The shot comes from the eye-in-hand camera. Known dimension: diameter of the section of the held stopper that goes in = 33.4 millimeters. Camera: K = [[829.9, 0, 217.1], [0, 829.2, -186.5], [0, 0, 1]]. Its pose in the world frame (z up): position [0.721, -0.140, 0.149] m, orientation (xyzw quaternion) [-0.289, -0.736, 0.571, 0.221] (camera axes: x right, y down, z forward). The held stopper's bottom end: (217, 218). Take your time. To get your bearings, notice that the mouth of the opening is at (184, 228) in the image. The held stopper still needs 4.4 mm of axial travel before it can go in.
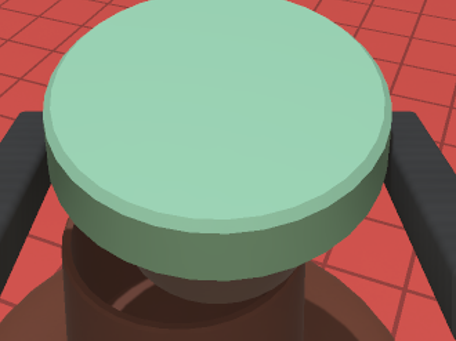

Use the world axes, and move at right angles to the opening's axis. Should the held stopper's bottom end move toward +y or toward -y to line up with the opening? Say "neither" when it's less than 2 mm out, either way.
-y
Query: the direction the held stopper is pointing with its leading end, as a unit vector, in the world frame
[-0.08, -0.10, -0.99]
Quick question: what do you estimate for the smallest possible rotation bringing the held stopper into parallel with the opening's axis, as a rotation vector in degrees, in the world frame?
[6, -5, 0]
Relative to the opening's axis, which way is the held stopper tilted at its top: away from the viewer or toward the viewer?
toward
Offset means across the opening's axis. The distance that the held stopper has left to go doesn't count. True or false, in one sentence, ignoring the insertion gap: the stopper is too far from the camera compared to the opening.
False, it is not too far from the camera.
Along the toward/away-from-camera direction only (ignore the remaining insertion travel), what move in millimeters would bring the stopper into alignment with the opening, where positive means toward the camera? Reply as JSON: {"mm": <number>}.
{"mm": -3}
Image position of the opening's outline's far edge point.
(185, 156)
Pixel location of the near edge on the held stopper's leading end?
(220, 303)
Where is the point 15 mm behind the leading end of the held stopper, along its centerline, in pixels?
(217, 138)
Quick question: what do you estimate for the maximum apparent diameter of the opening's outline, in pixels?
225
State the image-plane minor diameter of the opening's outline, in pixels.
166
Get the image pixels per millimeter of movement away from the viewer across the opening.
4.8
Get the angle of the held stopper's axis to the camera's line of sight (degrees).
42.2
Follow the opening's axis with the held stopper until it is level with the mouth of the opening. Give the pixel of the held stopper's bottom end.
(217, 243)
